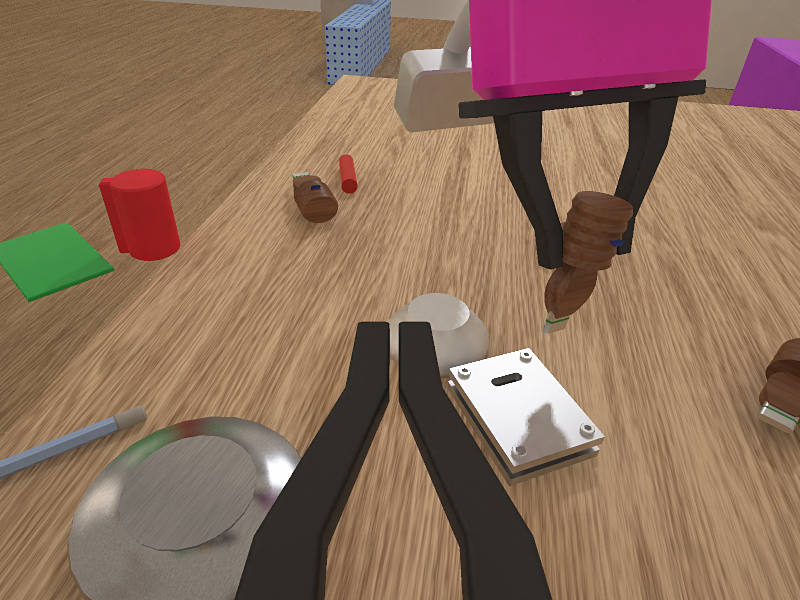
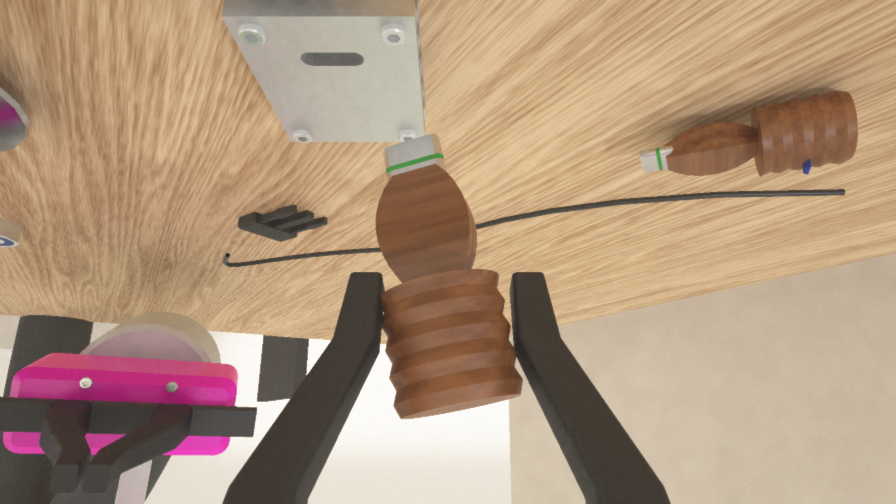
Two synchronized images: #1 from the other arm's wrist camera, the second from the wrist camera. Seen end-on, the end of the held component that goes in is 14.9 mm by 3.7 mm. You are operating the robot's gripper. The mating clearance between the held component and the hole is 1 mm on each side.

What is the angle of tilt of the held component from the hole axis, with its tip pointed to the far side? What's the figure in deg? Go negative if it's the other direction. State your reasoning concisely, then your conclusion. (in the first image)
If it were straight, the held component would be seen about 53° from end-on
It's seen about 62° from end-on
Its rear end leans 62 - 53 = 9° to the far side, so its tip points to the near side
Answer: -9

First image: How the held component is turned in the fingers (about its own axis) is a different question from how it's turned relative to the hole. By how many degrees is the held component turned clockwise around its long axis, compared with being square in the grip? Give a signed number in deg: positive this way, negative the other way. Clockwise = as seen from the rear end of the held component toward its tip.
-13

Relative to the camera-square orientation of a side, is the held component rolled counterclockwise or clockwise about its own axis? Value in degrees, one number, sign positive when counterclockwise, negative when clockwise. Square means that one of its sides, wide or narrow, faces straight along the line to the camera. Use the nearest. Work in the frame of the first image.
-31

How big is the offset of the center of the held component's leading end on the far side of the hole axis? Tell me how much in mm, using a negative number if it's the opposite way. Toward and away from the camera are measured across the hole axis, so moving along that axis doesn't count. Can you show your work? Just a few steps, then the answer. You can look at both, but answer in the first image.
The first image: tip at (553, 329), hole at (506, 379)
The second image: tip at (410, 143), hole at (332, 59)
Let g be the gap along the axis, d the offset away from the first image's camera, and s the offset to the right in the first image
s ≈ 16.0 mm
In the first image it looks 28.0 mm out along the axis: 0.73 g + 0.68 d - 0.03 s = 28.0
In the second image it looks 17.4 mm out along the axis: 0.81 g - 0.52 d + 0.26 s = 17.4
Solving: g = 25.6 mm, d = 14.4 mm
Answer: 14.4

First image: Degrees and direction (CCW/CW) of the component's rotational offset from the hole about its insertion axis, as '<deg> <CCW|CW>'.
13 CCW
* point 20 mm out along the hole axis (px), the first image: (513, 348)
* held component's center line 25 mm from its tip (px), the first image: (571, 284)
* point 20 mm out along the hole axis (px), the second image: (327, 125)
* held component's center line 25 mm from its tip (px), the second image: (427, 233)
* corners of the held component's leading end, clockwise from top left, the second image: (382, 147), (435, 132), (438, 139), (387, 154)
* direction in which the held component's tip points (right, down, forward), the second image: [-0.19, -0.92, 0.34]
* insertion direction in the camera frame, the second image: [0.00, -0.95, 0.30]
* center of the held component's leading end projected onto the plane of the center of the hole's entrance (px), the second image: (412, 57)
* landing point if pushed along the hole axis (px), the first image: (543, 368)
